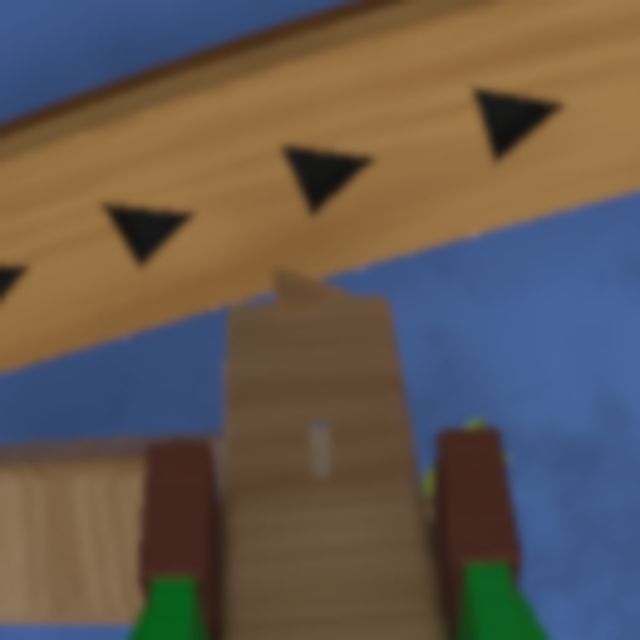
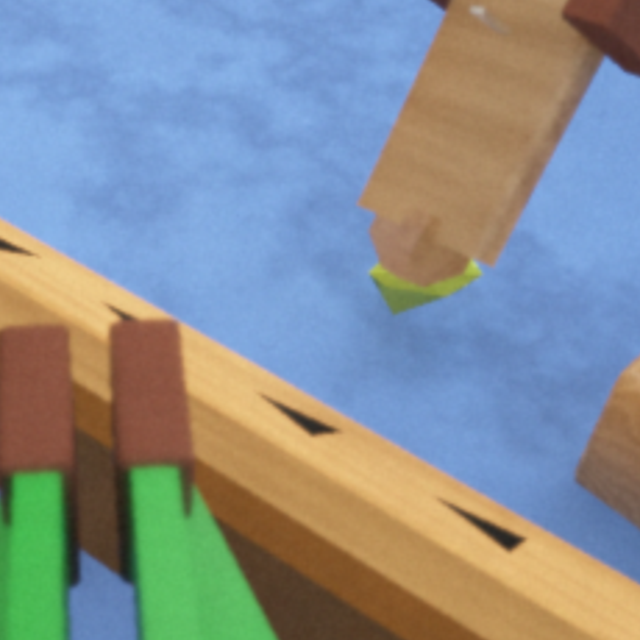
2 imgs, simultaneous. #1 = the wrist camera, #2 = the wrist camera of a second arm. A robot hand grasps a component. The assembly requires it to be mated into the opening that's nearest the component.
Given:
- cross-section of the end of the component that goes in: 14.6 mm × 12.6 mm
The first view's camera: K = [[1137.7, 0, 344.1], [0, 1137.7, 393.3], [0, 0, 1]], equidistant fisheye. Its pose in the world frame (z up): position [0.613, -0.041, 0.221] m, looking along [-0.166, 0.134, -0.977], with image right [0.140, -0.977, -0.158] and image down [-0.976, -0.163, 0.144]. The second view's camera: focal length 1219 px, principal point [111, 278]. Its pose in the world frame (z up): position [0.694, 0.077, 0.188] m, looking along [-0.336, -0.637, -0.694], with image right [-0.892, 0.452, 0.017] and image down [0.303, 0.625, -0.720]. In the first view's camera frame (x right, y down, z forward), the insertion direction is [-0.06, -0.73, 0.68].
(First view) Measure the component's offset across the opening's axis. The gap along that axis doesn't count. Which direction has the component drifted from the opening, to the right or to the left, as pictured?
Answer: It has drifted to the left.
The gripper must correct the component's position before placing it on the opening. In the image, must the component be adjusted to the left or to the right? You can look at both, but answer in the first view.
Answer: To the right
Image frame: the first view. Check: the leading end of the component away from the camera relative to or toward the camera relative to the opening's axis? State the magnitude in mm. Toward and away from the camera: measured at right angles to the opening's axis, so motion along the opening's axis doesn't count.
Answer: 0.9 mm away
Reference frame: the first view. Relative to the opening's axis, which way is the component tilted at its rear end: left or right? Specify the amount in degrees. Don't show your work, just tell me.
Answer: 0.8° right
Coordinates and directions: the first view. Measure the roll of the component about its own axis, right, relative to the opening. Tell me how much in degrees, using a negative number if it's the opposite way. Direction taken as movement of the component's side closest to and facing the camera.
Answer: 17.1
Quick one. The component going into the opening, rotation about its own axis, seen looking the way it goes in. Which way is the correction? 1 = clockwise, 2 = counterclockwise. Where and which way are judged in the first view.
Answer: 2
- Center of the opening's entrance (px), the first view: [322, 173]
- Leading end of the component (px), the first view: [306, 287]
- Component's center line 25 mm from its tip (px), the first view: [317, 427]
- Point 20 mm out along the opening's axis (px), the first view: [329, 260]
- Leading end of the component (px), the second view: [401, 278]
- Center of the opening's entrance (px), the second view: [302, 419]
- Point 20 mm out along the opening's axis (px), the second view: [366, 294]
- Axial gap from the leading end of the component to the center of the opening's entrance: 24.4 mm
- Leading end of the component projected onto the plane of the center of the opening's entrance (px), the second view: [322, 431]
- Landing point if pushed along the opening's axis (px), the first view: [301, 180]
